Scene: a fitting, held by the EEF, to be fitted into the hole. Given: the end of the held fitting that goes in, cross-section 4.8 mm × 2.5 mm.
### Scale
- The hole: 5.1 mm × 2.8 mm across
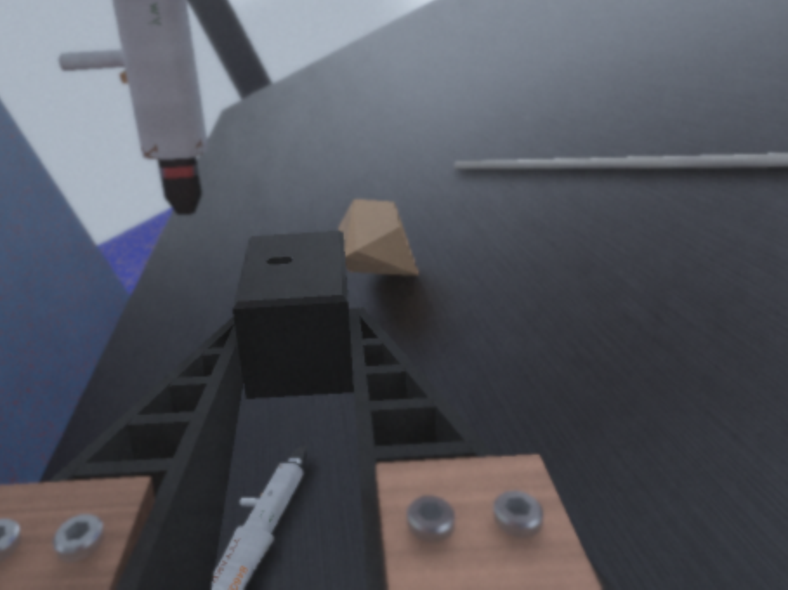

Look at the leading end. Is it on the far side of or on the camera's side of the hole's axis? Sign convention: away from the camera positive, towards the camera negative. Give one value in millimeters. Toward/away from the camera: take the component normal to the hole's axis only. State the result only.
-34

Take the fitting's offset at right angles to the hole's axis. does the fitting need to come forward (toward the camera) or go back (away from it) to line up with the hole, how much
back, 34 mm
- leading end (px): (186, 212)
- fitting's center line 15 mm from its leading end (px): (166, 97)
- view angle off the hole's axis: 60.9°
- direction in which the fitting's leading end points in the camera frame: [0.07, 0.93, 0.37]
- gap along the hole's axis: 28 mm
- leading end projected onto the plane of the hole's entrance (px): (215, 387)
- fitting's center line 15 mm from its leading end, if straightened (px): (166, 97)
